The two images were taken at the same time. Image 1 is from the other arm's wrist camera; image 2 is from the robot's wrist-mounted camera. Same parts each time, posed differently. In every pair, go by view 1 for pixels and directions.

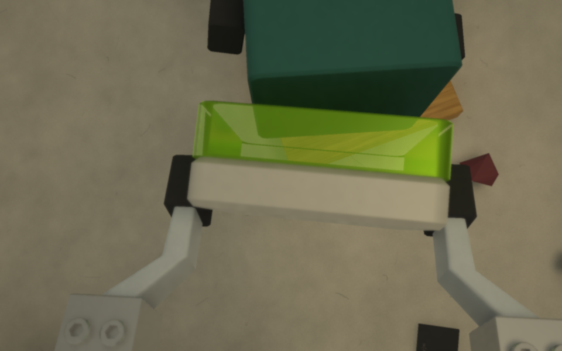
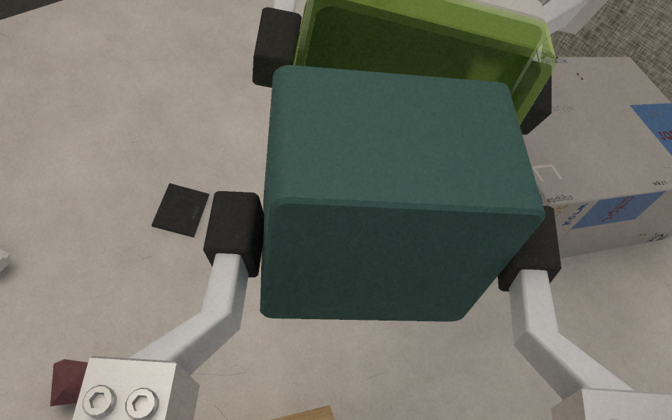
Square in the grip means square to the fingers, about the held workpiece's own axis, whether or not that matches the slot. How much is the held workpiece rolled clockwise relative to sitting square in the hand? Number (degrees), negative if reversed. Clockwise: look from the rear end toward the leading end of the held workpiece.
10
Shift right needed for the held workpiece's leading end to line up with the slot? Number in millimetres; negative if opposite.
-5
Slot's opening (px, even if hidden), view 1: (322, 134)

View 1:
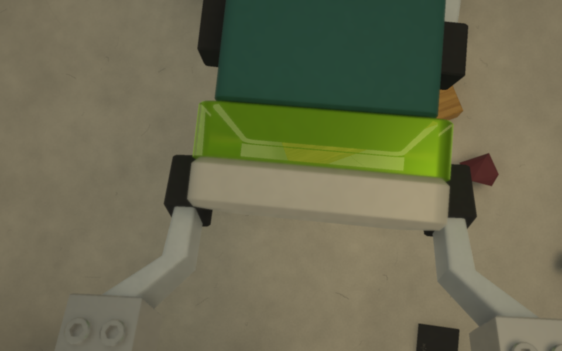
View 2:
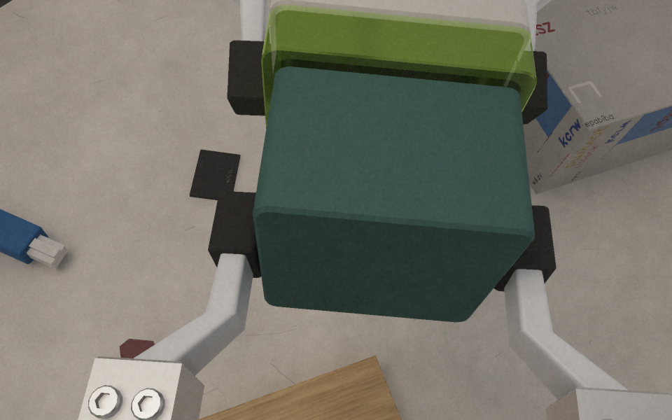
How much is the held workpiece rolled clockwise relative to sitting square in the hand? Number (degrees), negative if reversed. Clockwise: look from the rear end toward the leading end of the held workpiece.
5
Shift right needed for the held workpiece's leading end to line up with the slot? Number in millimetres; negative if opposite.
0
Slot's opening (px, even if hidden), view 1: (322, 134)
